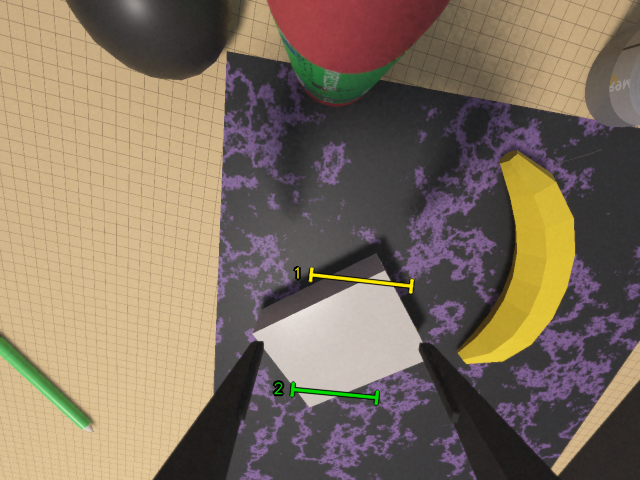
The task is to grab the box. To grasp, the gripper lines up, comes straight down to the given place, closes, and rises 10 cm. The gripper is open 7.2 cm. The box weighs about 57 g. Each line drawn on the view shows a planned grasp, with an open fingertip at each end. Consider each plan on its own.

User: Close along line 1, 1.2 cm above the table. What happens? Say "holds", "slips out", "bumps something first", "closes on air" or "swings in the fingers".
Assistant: slips out

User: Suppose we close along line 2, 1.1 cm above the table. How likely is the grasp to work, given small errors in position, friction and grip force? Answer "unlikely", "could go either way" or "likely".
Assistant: unlikely

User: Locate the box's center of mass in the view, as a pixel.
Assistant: (341, 332)
